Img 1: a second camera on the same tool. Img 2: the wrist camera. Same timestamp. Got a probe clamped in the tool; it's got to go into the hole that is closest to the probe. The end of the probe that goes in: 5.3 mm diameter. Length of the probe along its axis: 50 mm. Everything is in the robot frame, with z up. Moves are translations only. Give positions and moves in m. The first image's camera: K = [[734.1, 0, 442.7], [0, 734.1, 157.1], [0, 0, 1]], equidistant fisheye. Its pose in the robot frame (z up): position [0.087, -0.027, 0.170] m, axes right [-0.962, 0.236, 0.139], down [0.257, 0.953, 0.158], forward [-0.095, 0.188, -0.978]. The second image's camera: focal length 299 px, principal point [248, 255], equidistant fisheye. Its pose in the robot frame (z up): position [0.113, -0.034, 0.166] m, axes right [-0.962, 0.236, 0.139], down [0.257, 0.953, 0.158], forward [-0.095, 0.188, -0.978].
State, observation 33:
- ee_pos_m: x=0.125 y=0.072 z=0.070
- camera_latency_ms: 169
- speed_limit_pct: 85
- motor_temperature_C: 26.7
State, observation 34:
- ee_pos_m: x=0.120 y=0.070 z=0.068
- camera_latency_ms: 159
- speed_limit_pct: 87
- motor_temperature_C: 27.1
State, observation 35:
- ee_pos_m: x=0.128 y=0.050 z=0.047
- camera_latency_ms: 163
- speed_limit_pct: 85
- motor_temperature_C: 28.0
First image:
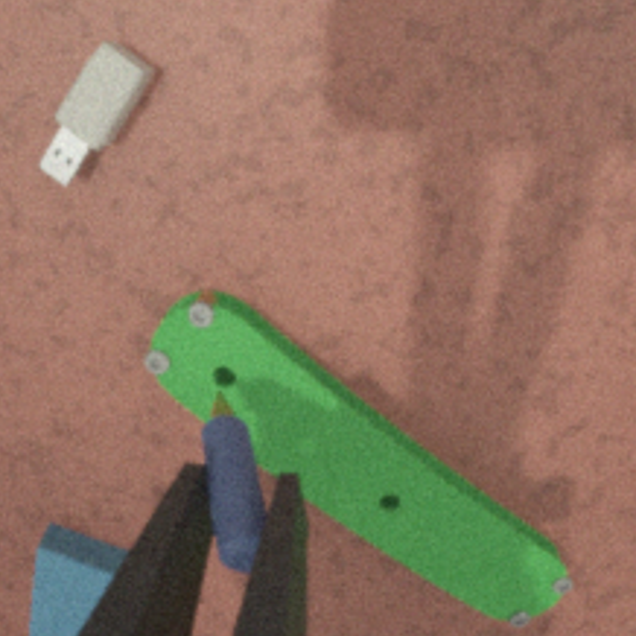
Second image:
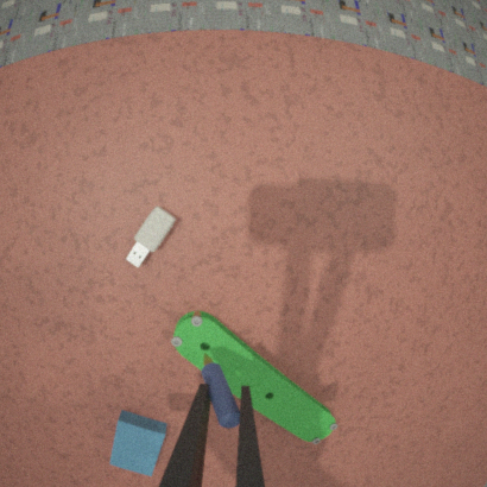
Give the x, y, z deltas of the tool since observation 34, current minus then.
x=0.008 y=-0.020 z=-0.021
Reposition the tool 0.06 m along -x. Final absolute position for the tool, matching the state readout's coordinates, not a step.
x=0.068 y=0.050 z=0.047
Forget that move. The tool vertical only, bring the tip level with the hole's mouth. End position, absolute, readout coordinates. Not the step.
x=0.128 y=0.050 z=0.039
